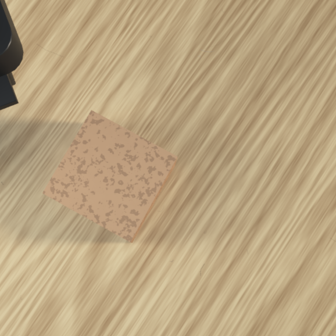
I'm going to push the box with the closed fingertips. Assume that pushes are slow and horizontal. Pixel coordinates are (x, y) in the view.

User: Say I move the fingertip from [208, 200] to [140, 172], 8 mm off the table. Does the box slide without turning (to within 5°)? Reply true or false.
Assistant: false
